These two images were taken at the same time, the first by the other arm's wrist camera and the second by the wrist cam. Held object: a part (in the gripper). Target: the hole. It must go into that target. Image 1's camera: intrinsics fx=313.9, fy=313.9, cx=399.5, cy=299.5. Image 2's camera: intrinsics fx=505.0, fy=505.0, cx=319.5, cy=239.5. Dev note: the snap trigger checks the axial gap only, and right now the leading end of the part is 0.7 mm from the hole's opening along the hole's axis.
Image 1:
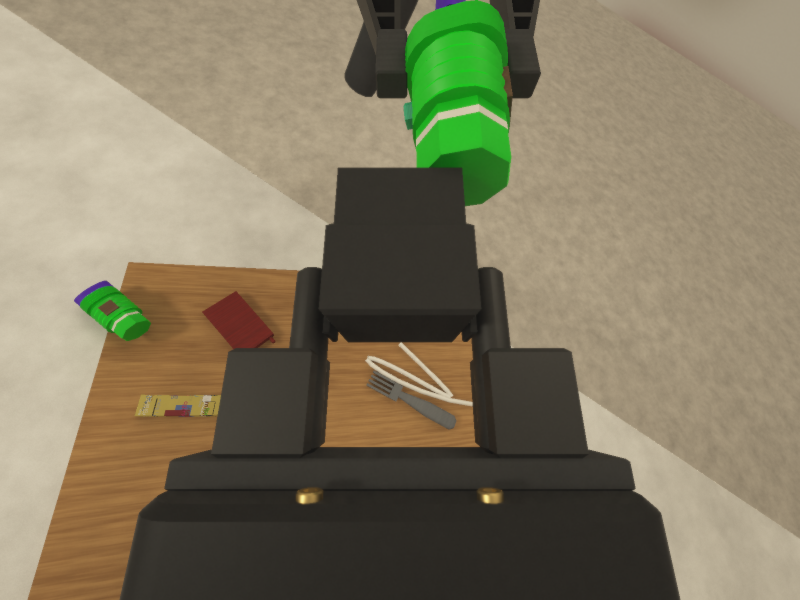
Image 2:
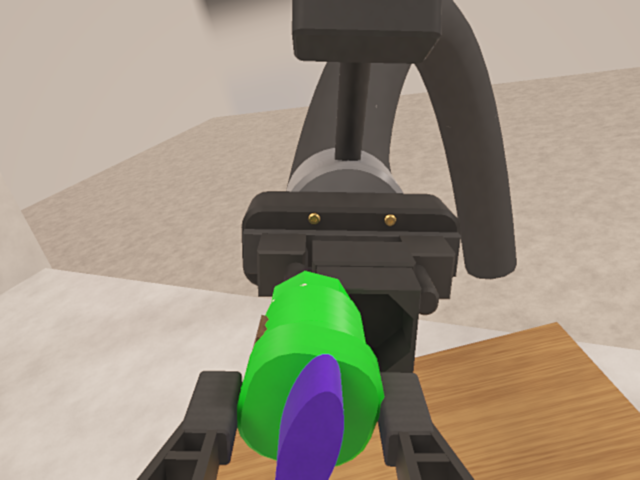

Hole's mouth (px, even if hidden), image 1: (399, 203)
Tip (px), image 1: (463, 182)
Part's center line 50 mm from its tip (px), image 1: (454, 55)
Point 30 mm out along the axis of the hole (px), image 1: (399, 127)
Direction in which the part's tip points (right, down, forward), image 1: [0.00, 0.95, -0.31]
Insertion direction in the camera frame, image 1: [0.00, 0.95, -0.31]
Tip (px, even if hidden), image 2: (310, 309)
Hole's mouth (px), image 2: (366, 334)
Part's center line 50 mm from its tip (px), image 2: (309, 416)
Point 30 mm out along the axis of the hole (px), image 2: (378, 393)
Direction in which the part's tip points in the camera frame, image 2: [-0.01, -0.33, 0.94]
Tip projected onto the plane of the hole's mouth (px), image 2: (310, 308)
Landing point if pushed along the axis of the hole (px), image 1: (464, 184)
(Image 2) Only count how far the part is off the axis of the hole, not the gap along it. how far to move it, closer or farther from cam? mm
farther, 11.2 mm
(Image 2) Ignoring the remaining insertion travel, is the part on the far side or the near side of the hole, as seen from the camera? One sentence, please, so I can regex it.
It is on the near side.
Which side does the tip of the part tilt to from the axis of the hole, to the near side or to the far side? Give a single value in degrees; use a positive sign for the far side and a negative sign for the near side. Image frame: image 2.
0
